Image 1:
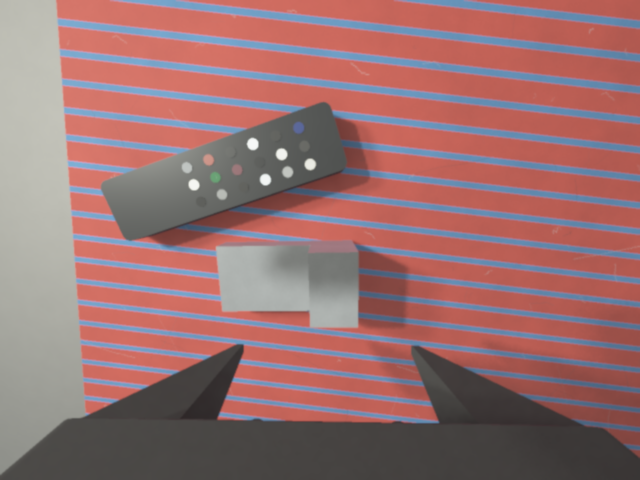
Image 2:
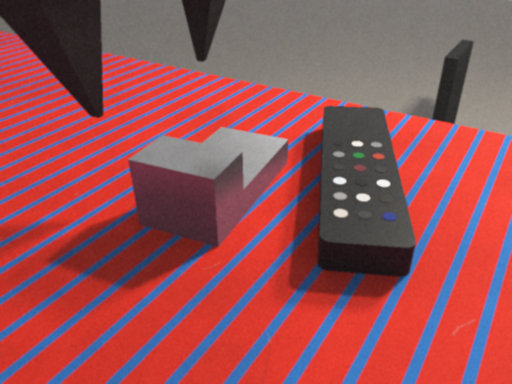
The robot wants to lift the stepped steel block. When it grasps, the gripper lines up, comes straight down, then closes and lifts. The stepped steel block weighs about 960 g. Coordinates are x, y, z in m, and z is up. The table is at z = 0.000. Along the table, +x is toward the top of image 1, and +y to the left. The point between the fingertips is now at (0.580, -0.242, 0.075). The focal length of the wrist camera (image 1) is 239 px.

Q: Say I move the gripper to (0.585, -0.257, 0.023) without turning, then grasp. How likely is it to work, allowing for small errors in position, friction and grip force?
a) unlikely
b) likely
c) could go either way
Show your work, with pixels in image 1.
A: Open fingertips: (288, 297) and (407, 297)
Their height above the table: 0.023 m
Way in: clear.
The fingers overlap it by 0.017 m from their tips.
Width at the pads: 0.031 m
Once gripped, the pads press on it head-on.
Weight: about 960 g
Center of mass: (300, 277), 0.028 m horizontally from the middle of where it's gripped
The pads can hold that.
Answer: b

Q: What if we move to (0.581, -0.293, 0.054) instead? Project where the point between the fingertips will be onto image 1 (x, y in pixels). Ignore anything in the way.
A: (414, 326)

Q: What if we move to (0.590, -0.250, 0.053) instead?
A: (340, 310)

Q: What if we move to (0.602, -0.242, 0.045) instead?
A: (326, 284)

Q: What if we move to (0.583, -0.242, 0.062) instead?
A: (326, 328)

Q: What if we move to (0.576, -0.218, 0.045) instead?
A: (288, 324)

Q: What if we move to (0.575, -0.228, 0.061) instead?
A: (301, 340)
